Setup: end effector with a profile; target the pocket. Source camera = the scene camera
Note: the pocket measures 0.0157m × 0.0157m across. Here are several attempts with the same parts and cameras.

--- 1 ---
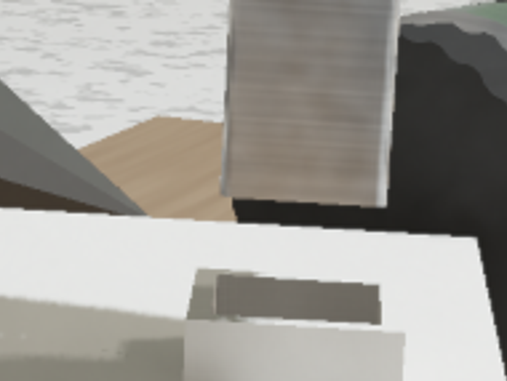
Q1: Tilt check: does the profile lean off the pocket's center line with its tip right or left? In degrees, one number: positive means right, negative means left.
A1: 0

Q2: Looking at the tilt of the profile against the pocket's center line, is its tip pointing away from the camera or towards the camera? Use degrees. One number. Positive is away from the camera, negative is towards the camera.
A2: 0

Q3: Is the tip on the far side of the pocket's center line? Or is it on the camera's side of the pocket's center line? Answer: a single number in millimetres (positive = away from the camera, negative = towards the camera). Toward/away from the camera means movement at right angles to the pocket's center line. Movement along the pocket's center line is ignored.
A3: 0.0

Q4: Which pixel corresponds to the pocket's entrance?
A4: (297, 298)

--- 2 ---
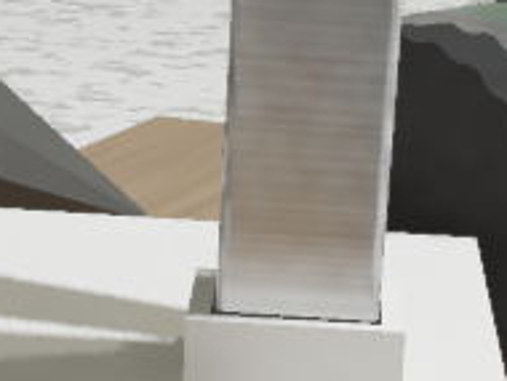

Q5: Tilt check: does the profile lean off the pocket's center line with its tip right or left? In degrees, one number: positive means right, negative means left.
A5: 0

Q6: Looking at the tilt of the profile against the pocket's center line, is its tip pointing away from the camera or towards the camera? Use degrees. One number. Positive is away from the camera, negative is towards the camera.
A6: 0

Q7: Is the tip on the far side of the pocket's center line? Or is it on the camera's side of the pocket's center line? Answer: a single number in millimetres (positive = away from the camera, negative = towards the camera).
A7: +0.1

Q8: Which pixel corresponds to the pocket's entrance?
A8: (297, 298)

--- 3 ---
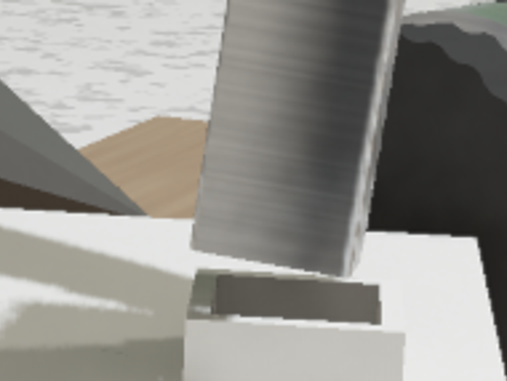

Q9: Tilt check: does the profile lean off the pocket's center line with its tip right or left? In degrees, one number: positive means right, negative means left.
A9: -6

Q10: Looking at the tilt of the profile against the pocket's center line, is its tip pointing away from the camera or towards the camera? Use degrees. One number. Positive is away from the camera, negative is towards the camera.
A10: -6

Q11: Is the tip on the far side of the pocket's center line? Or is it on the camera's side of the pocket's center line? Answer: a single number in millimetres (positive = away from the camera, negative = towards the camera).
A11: +1.4

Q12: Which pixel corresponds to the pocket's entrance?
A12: (297, 298)

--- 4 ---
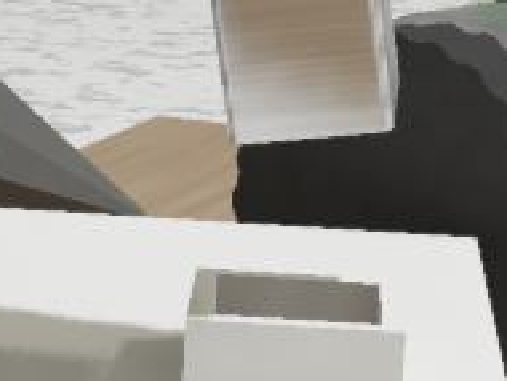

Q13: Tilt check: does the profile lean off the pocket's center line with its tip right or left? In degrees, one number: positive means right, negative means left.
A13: +10

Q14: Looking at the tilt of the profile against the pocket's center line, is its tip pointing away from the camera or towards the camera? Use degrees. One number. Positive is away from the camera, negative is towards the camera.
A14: +9

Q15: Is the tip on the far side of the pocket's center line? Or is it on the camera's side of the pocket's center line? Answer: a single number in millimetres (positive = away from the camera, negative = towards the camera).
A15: +4.4

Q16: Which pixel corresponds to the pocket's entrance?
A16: (297, 298)

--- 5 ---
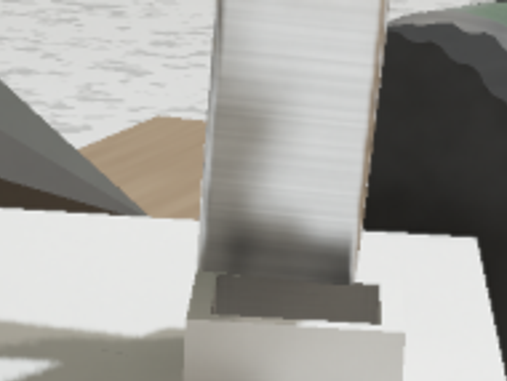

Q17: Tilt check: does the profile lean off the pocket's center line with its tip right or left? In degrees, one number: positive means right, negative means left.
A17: -2

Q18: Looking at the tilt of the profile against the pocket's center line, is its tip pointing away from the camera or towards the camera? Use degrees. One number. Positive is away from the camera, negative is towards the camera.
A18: +21

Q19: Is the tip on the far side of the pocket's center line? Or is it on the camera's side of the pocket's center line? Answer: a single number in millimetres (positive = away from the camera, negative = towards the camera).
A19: +6.1

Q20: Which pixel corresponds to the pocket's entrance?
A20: (297, 298)

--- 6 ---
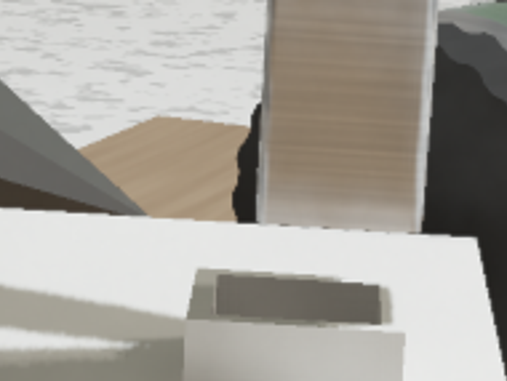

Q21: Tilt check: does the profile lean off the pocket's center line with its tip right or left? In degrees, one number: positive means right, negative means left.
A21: 0

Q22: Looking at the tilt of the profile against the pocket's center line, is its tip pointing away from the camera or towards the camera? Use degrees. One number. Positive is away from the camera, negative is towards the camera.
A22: +4

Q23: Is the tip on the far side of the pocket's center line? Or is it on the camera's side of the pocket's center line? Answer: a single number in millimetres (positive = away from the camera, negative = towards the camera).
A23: -0.2

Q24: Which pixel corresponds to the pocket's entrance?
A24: (297, 298)

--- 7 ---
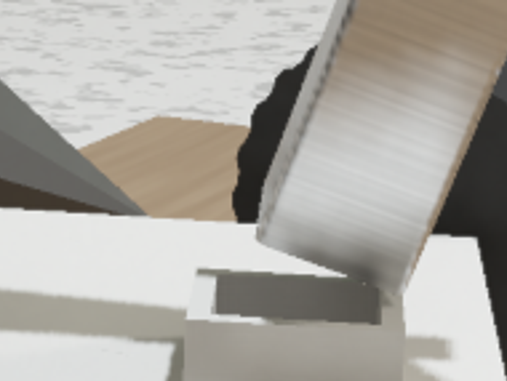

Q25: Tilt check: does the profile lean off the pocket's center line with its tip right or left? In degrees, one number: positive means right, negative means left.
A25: -17

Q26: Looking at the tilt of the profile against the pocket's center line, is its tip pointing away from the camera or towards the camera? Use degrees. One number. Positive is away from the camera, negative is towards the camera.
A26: +11

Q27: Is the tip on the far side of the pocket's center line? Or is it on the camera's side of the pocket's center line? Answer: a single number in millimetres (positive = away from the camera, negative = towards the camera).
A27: +6.6

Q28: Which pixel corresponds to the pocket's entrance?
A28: (297, 298)

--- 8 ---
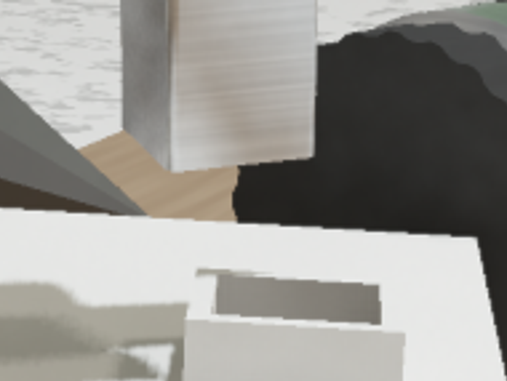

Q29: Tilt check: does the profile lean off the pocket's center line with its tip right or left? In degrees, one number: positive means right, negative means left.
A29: +2

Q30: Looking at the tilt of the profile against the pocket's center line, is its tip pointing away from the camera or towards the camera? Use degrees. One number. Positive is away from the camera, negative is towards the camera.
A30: +8

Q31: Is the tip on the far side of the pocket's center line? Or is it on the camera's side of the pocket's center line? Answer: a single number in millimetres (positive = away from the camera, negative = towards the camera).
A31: +14.1

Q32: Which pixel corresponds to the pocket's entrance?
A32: (297, 298)
